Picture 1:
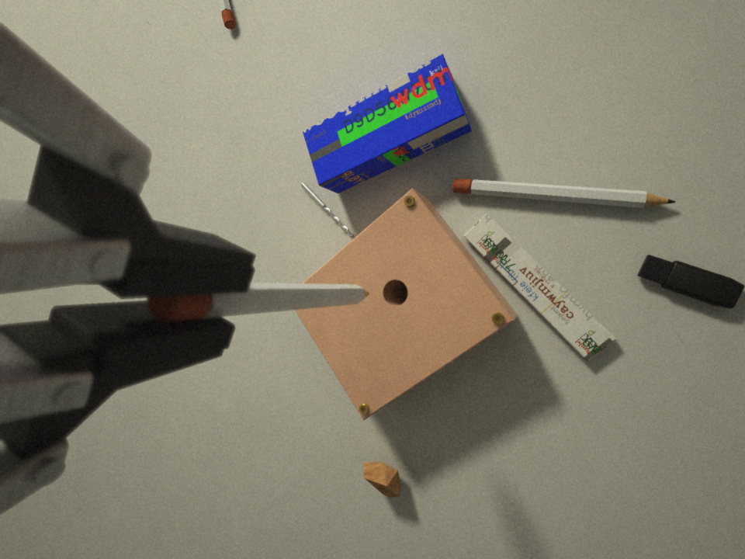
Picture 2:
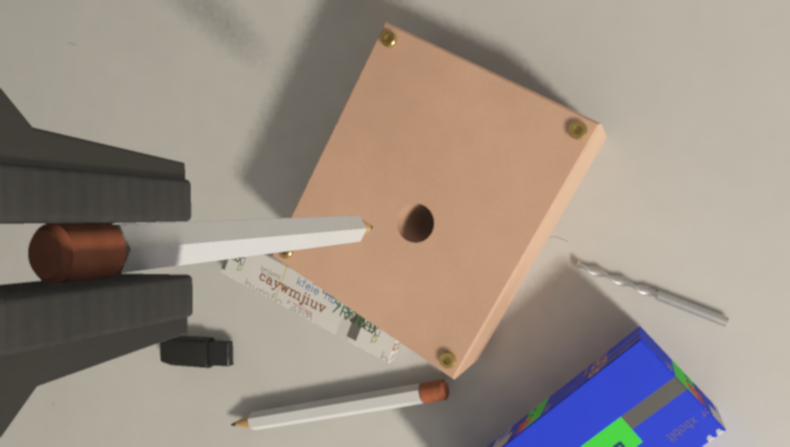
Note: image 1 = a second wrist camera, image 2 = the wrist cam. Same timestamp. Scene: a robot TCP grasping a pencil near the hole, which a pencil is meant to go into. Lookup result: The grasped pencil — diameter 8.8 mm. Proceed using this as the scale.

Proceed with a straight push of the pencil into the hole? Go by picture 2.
Yes. It's lined up and straight, so slide it straight in.

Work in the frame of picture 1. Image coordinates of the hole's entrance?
(395, 292)

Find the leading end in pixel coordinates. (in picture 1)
(368, 293)

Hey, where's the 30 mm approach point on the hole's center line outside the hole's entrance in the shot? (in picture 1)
(375, 294)

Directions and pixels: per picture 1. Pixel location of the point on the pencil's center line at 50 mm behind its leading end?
(315, 295)

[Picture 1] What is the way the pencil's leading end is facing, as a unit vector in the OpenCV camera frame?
[0.38, 0.02, 0.93]

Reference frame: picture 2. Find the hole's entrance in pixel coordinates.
(415, 223)

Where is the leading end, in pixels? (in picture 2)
(371, 227)

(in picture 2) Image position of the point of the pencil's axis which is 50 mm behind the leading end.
(287, 234)

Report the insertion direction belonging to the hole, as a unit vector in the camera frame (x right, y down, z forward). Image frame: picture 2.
[0.38, -0.01, 0.92]

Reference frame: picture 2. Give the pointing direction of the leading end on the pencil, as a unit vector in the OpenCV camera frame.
[0.38, -0.03, 0.93]

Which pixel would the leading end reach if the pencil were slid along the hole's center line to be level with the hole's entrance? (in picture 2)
(415, 225)

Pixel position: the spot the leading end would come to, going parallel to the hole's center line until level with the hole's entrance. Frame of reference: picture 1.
(396, 291)
